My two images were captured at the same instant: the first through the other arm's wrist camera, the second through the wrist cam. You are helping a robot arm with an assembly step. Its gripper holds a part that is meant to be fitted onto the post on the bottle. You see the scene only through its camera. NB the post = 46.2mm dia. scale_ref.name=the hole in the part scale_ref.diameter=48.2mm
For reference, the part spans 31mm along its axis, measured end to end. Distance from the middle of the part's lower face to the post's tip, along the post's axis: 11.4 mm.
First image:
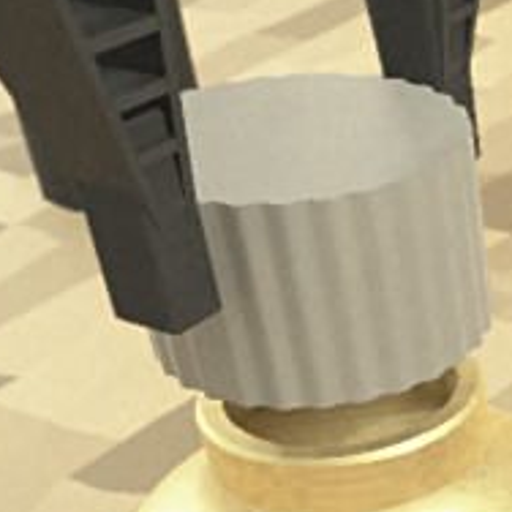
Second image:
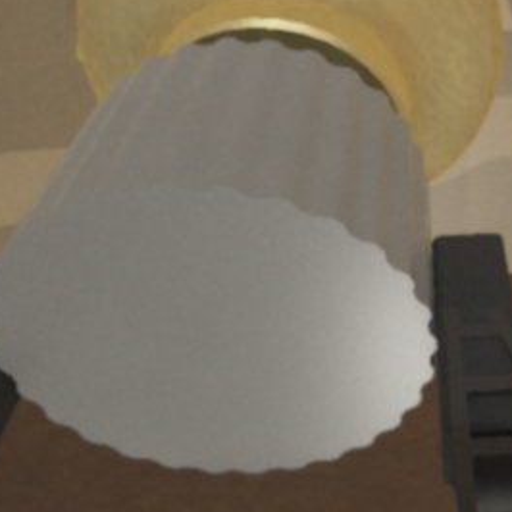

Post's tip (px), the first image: (341, 385)
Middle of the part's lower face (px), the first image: (327, 324)
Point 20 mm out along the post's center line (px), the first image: (320, 273)
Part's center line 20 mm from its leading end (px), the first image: (304, 205)
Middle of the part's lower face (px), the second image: (260, 189)
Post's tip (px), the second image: (274, 146)
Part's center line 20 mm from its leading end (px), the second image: (235, 284)
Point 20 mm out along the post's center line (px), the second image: (254, 226)
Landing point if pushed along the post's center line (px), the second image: (271, 146)
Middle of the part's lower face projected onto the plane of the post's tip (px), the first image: (339, 387)

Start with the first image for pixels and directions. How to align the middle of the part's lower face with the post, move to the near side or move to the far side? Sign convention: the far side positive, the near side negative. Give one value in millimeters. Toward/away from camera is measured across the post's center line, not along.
0

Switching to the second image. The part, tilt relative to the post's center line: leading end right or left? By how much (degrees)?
0.0°

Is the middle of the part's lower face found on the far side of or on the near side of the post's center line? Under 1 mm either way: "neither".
neither
